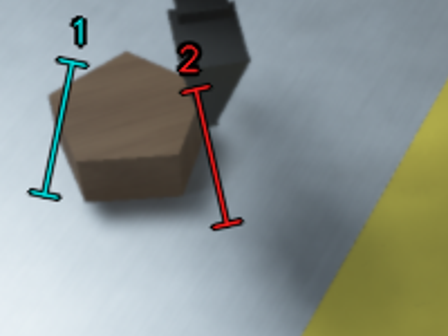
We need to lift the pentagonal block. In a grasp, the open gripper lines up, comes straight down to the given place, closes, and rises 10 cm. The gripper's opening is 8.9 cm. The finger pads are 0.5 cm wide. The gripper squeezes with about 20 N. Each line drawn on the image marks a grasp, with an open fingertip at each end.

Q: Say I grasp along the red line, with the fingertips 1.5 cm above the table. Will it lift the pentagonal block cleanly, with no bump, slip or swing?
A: No
